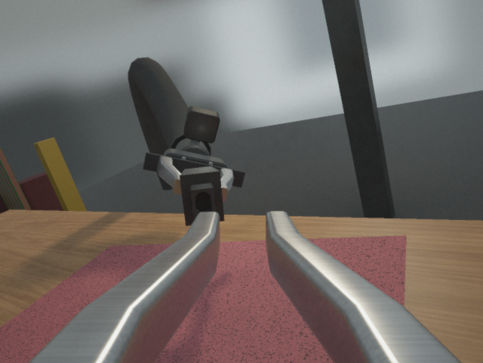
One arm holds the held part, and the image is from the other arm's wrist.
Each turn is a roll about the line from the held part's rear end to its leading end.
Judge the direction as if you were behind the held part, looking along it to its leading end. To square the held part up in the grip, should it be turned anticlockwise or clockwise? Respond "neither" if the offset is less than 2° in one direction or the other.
Anticlockwise
